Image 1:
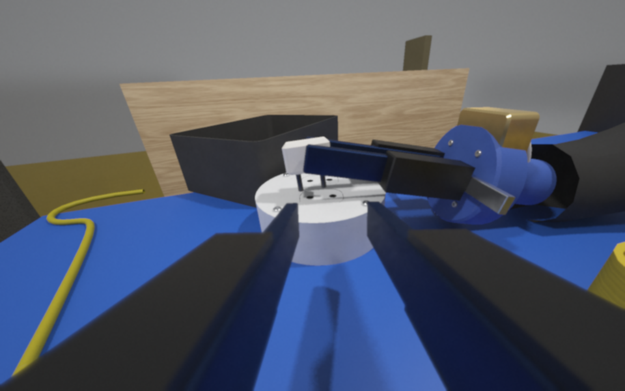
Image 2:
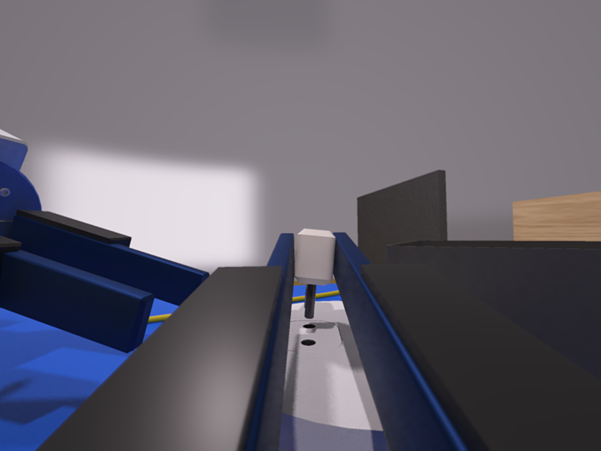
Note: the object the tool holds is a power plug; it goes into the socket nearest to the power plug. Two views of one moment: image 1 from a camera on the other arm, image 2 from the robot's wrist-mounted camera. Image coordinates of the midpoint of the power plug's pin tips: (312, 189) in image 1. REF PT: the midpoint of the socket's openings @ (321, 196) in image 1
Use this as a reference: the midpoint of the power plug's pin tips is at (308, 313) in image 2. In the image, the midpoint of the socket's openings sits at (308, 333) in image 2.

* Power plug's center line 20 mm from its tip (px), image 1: (308, 165)
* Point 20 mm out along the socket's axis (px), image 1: (320, 174)
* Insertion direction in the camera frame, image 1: [0.05, 0.90, 0.44]
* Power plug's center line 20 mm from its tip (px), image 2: (312, 271)
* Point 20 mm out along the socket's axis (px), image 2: (308, 289)
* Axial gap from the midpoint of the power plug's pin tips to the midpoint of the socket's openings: 7.3 mm
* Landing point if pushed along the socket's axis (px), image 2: (308, 328)
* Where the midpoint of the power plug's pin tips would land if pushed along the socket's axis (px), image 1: (313, 197)
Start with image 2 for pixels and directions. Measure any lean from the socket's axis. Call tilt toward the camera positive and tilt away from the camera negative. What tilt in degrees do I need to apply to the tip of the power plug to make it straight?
-4°
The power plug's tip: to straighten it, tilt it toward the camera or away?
Away, by 4°.
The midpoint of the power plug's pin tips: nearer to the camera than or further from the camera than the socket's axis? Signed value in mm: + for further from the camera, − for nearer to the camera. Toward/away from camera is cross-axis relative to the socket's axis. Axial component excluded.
6.8
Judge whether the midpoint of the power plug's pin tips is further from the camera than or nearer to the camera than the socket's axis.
Further
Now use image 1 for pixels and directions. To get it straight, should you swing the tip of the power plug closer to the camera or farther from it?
farther
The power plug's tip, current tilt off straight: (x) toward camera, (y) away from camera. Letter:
x
